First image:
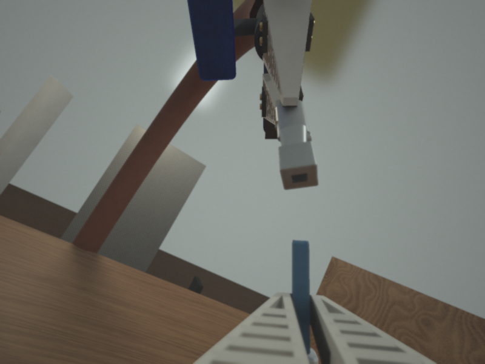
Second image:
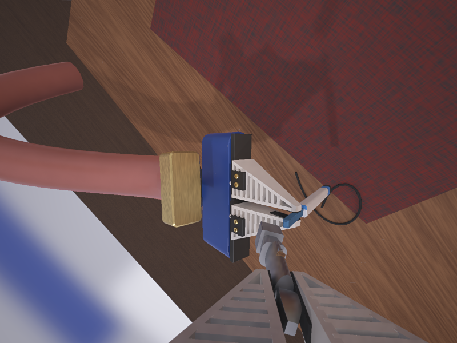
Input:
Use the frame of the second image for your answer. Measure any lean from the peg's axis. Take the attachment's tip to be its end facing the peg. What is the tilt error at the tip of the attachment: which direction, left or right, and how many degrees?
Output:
Left, 30°

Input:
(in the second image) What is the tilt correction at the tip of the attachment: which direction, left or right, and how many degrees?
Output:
Right, 30°

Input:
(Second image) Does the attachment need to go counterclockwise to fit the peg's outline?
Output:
Yes

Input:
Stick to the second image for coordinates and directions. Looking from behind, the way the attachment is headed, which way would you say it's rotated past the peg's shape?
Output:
Clockwise.

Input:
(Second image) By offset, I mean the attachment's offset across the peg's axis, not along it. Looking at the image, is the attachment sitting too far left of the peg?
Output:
Yes

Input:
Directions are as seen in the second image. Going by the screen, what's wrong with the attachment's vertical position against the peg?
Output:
It's high

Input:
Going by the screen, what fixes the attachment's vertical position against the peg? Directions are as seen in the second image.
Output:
Bring it lower

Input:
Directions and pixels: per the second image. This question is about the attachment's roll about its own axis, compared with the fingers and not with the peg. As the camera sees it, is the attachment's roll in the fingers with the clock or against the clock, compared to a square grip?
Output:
with the clock

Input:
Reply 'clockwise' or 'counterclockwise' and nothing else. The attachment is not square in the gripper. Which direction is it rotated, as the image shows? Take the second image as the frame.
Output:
clockwise
